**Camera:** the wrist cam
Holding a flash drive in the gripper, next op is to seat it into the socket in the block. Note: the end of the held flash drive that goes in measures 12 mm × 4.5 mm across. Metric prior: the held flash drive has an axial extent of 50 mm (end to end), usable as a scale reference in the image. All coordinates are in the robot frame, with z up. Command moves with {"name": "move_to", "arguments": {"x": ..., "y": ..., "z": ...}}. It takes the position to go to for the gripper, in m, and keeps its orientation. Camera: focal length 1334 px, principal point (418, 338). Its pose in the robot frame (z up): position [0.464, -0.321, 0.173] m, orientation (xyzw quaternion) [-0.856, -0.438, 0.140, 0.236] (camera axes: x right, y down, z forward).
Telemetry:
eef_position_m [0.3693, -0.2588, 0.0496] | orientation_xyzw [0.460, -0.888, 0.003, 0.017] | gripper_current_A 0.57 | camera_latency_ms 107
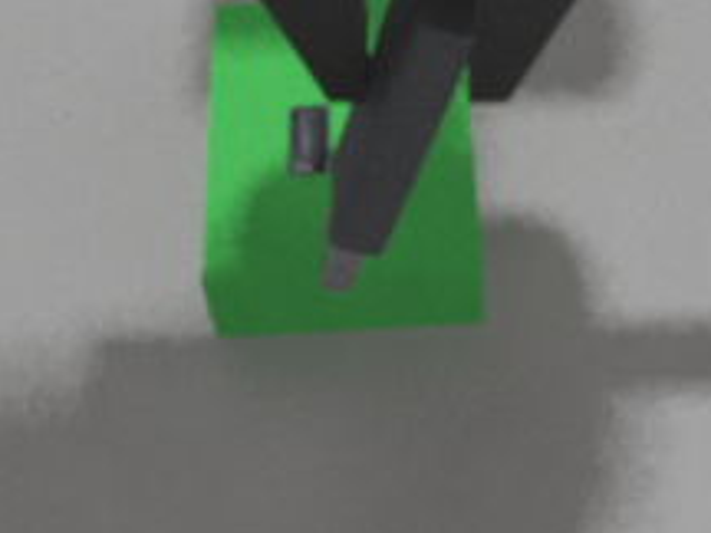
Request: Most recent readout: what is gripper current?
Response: 0.57 A
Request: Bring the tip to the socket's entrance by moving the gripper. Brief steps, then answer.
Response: Now at [0.3693, -0.2588, 0.0496]
Move by [-0.0240, 0.0107, -0.0043]
x: 0.3693 - 0.0240 = 0.3453
y: -0.2588 + 0.0107 = -0.2481
z: 0.0496 - 0.0043 = 0.0453
Final answer: {"name": "move_to", "arguments": {"x": 0.3453, "y": -0.2481, "z": 0.0453}}
